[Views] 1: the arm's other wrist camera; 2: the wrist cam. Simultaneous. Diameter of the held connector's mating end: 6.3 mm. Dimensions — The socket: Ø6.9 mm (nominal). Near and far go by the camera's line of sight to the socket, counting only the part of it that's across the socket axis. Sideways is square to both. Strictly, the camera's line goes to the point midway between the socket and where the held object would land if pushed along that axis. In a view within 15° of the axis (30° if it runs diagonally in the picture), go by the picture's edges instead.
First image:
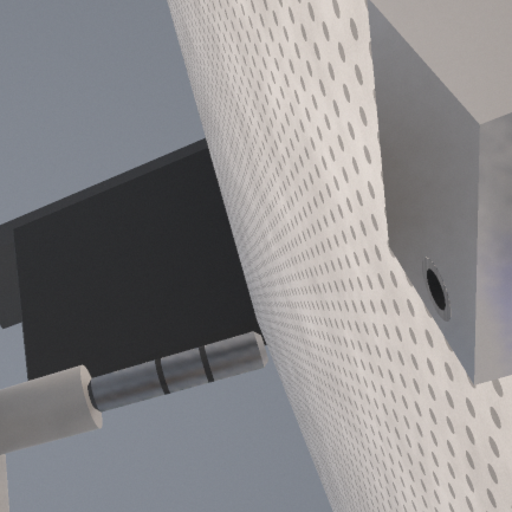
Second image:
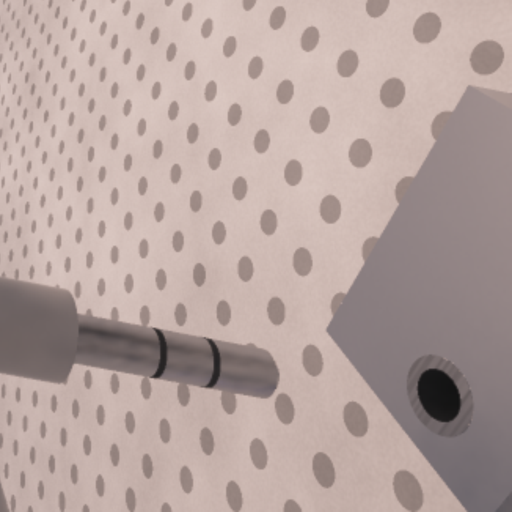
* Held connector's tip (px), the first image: x=264, y=347
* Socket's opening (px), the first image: x=436, y=289
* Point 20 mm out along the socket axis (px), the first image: x=300, y=333
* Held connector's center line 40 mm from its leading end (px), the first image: x=39, y=411
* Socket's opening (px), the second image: x=438, y=395
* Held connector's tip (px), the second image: x=268, y=374
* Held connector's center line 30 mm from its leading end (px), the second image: x=60, y=335
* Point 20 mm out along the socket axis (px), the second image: x=309, y=376
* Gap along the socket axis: 26 mm
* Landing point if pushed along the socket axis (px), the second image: x=437, y=399
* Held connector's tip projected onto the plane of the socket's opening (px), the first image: x=436, y=292

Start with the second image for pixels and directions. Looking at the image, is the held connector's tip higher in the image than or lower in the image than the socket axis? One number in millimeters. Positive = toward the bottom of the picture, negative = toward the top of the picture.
1

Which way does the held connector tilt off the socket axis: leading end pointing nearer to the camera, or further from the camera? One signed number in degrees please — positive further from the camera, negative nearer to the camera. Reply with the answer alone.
-1

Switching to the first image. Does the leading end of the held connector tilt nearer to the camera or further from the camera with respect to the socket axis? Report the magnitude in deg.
Nearer, 1°
